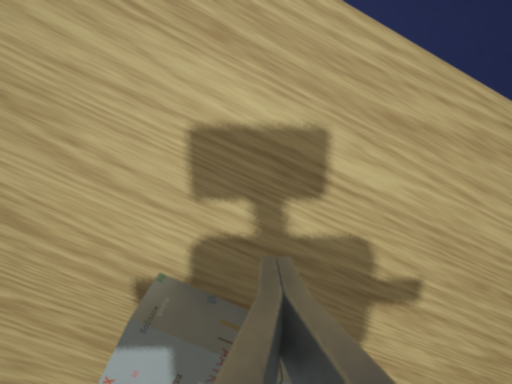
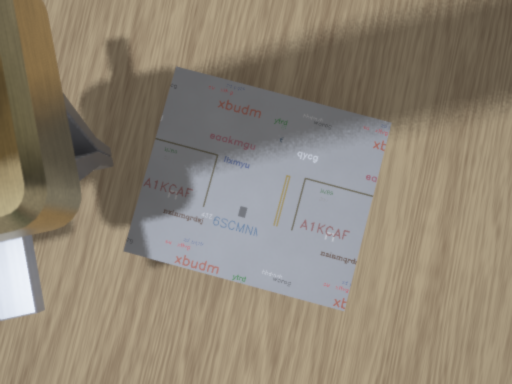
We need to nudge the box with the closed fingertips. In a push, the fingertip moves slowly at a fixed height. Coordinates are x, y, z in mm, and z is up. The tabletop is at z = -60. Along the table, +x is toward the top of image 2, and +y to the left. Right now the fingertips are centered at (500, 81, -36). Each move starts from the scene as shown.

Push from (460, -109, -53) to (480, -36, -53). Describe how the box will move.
It slides along with almost no turn.

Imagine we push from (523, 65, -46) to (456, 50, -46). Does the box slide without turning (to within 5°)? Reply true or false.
false

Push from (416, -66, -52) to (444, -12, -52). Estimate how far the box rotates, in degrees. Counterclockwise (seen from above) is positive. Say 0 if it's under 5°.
-25
